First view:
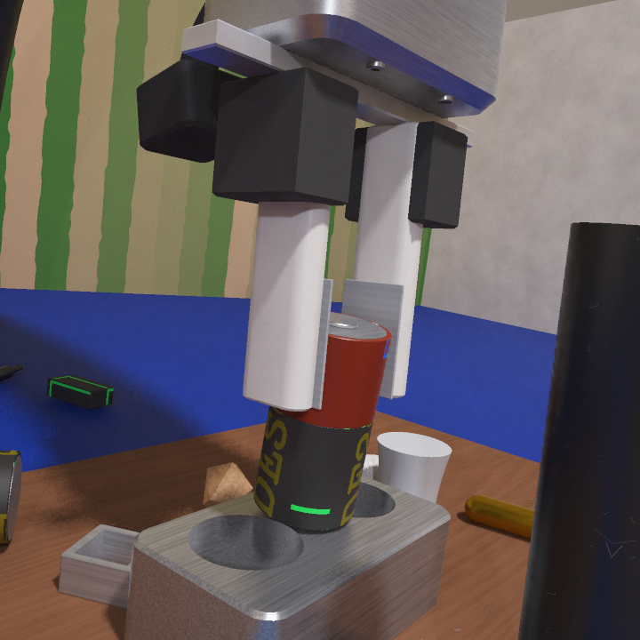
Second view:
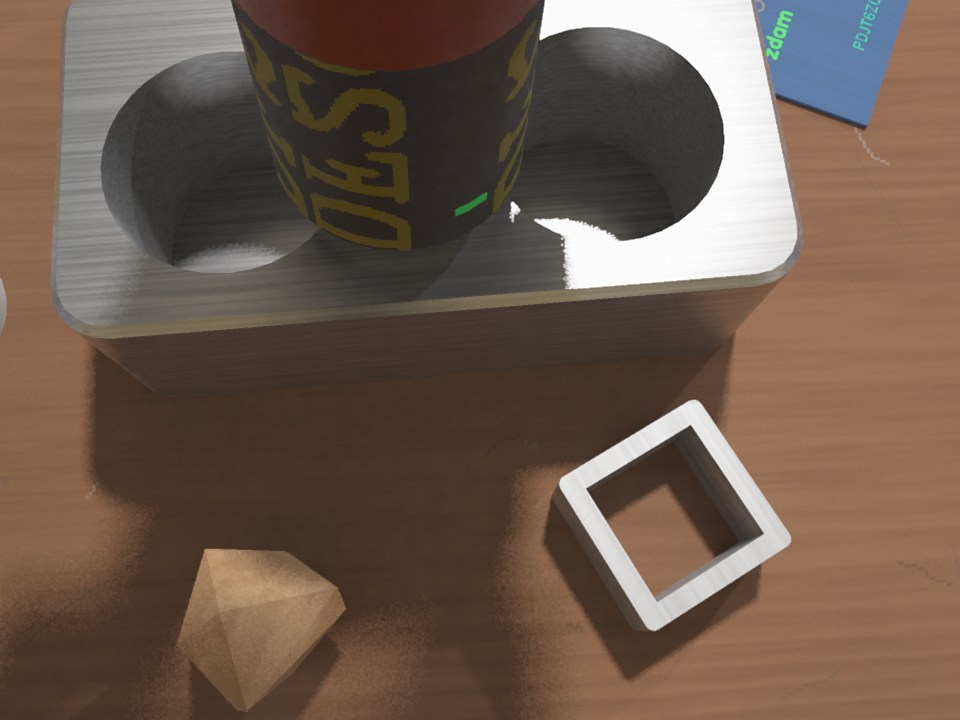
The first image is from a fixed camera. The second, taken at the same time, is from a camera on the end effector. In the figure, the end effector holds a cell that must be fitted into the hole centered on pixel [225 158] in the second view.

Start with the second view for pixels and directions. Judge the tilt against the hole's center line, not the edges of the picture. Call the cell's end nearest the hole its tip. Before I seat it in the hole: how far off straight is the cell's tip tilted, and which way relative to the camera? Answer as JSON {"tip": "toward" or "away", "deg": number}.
{"tip": "toward", "deg": 6}

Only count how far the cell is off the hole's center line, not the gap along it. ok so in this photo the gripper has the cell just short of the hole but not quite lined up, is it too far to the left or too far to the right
too far to the right

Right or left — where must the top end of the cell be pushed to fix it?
It must be pushed to the left.
